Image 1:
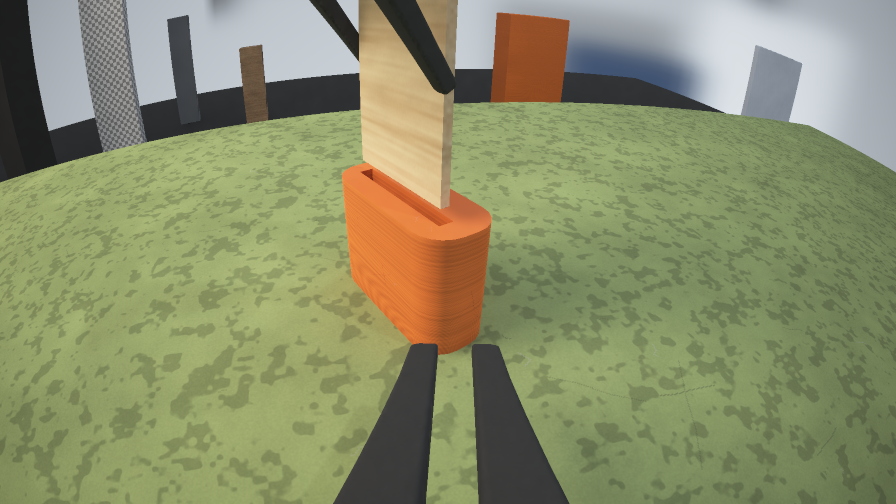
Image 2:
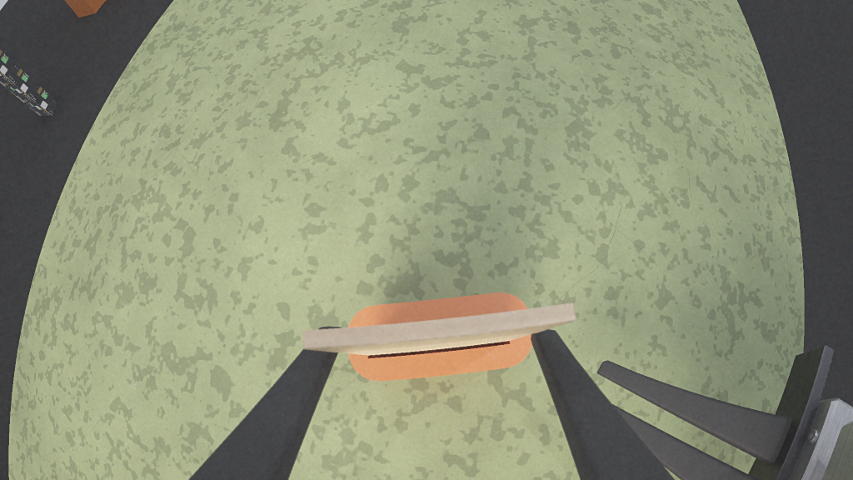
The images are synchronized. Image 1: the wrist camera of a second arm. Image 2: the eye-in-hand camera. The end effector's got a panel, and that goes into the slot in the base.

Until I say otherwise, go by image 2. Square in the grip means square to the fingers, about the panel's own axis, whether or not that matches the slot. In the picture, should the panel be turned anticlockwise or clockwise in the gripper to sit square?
clockwise

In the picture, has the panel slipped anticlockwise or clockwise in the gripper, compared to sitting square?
anticlockwise

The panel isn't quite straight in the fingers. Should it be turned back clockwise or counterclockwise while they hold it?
It should be turned back clockwise, 6.7 degrees.
